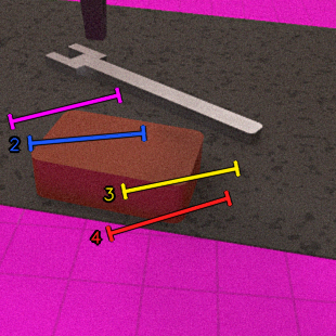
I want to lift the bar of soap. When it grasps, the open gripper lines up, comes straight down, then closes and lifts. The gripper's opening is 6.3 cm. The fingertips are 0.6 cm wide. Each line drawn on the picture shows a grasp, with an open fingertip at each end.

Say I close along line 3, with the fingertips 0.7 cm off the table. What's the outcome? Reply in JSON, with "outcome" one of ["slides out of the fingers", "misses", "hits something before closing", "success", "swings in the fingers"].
{"outcome": "hits something before closing"}
